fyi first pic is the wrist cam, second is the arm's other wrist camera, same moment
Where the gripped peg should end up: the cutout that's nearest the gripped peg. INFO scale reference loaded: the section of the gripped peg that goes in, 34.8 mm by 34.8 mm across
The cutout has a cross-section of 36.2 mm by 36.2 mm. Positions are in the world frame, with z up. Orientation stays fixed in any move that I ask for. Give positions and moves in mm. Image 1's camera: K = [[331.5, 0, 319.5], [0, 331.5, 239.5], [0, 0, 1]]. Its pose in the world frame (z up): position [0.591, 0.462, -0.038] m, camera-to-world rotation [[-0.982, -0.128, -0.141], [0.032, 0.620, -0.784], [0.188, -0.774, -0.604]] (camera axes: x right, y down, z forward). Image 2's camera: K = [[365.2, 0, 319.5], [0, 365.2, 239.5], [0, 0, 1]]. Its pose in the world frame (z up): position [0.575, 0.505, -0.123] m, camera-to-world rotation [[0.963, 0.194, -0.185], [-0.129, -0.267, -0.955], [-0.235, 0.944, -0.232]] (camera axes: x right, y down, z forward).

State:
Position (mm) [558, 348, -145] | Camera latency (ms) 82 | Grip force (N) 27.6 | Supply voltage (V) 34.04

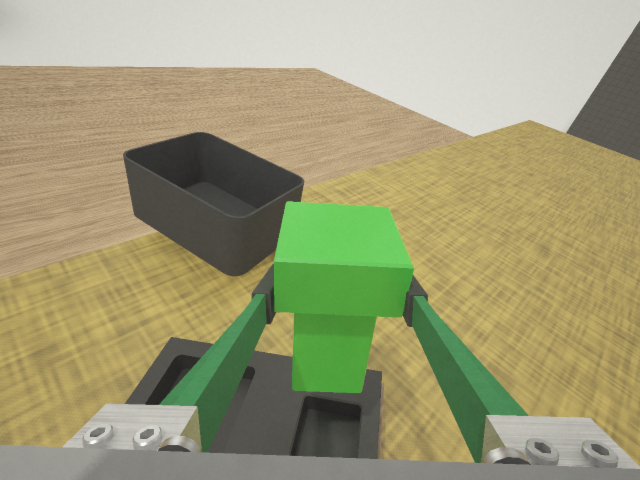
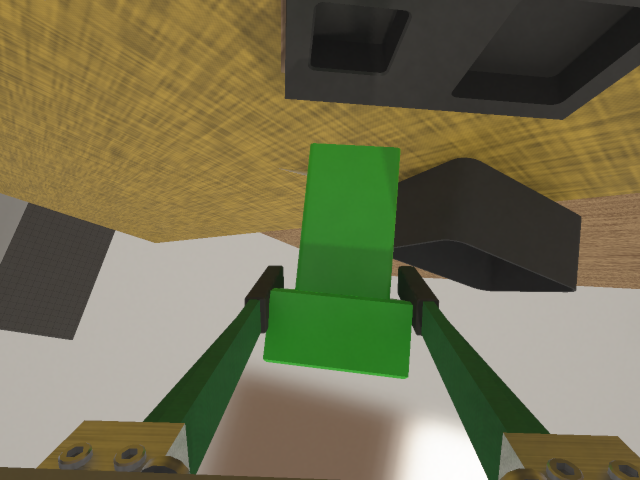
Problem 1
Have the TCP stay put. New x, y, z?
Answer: [558, 348, -145]
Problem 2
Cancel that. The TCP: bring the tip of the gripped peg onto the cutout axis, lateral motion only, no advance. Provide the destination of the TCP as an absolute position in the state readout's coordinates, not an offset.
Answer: [559, 359, -145]
